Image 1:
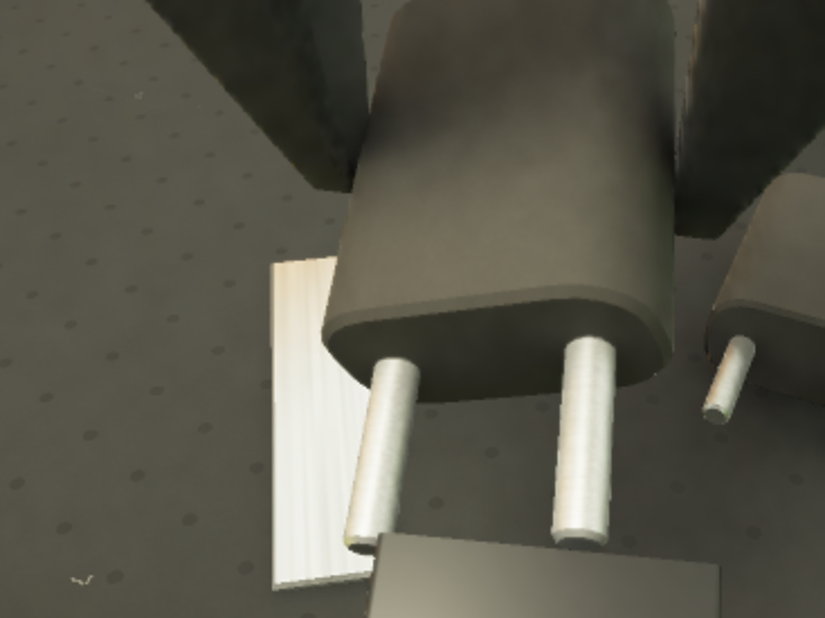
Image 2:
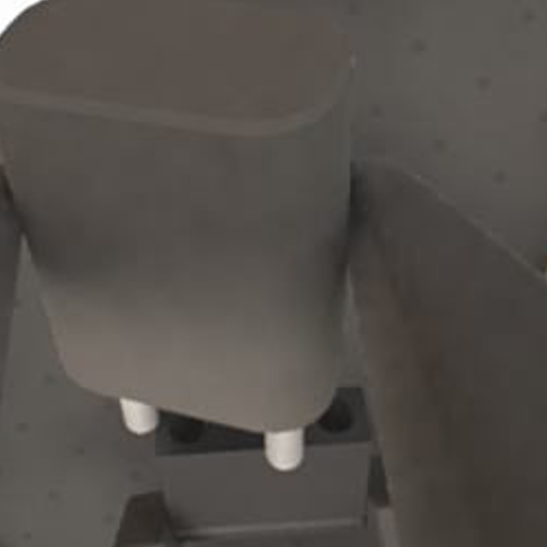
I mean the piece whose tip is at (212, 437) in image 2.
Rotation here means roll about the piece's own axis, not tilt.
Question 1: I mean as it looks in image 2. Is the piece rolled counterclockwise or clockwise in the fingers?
clockwise
